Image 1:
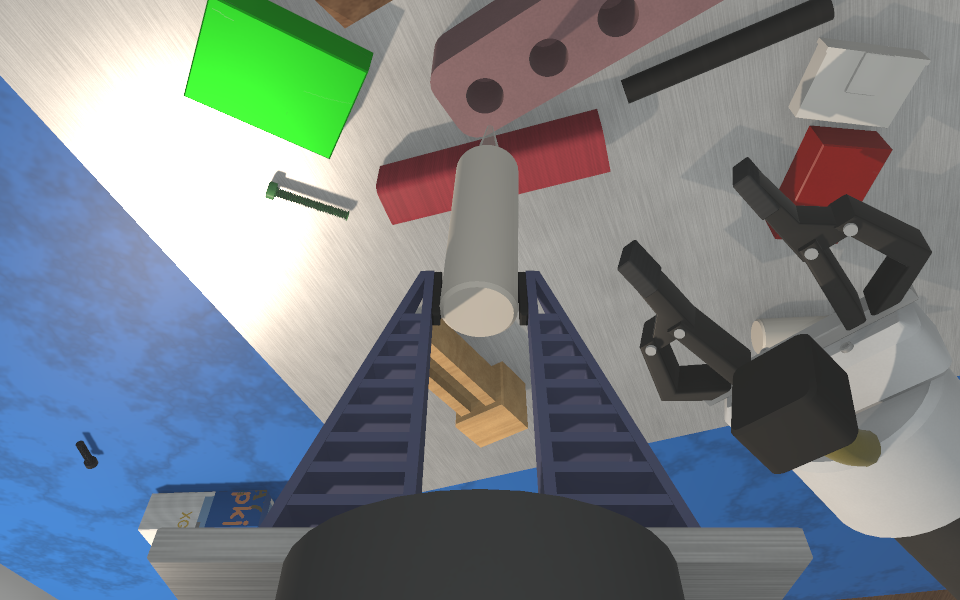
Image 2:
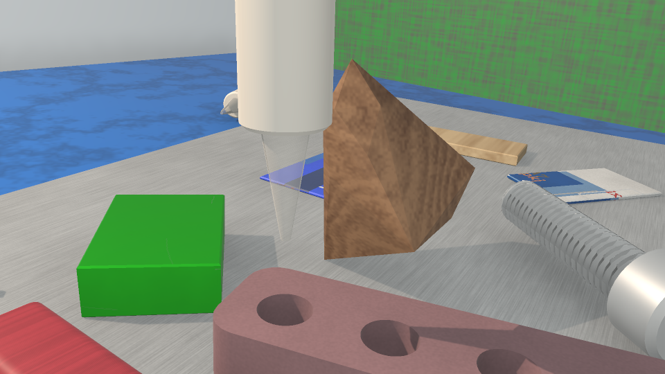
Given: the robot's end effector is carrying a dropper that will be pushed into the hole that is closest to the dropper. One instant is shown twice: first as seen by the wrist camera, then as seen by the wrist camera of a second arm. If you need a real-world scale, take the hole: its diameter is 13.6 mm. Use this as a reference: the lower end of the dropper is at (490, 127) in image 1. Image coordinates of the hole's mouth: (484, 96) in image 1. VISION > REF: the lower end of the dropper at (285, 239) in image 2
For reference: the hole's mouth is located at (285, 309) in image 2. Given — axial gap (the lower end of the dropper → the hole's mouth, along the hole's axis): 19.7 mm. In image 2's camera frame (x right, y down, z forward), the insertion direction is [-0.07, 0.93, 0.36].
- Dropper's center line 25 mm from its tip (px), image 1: (487, 168)
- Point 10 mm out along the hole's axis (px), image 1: (485, 109)
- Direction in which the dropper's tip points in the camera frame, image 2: [-0.03, 0.94, 0.33]
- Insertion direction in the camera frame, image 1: [0.00, -0.69, 0.73]
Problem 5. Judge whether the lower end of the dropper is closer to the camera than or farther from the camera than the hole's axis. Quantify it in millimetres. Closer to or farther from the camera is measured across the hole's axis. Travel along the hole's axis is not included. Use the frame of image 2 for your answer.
2.3 mm closer
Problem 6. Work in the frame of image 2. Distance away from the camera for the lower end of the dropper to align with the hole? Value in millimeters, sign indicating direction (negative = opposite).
2.3
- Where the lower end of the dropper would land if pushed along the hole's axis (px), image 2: (282, 314)
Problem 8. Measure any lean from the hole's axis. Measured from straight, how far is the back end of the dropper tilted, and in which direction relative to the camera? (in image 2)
2°, away from the camera
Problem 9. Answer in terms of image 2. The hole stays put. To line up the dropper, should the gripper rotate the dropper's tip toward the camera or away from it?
Rotate the tip 2° away from the camera.
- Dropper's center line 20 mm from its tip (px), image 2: (285, 152)
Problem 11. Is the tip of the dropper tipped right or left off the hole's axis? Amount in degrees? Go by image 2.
2° right
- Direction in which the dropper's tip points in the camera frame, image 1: [0.04, -0.70, 0.72]
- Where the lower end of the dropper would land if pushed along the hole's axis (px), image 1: (489, 100)
